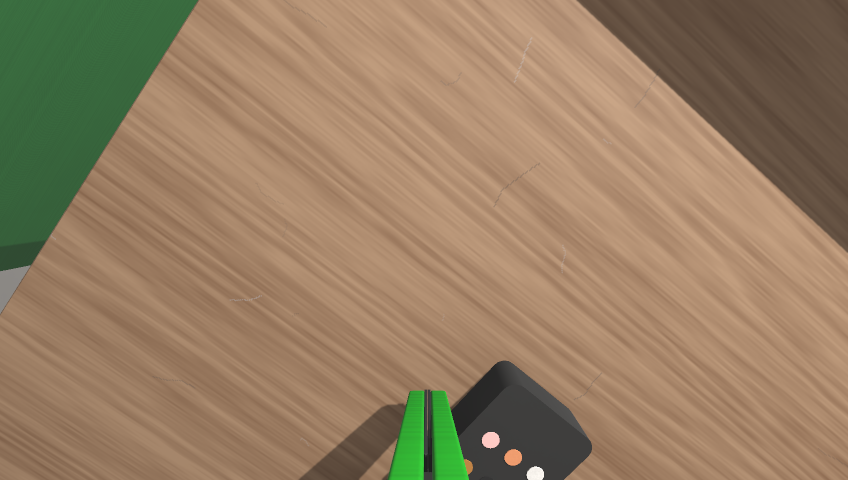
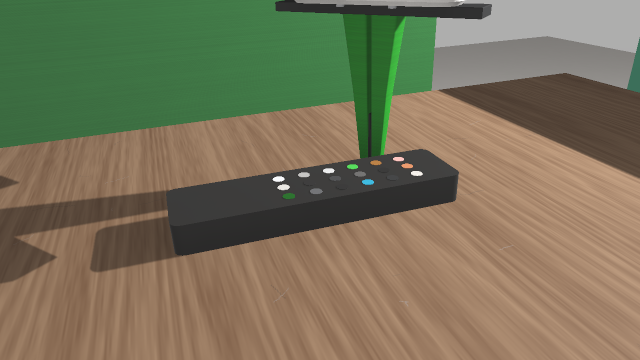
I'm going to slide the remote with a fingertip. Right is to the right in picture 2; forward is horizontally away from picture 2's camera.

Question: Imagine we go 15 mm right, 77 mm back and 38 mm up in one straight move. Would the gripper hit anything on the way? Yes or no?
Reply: Yes
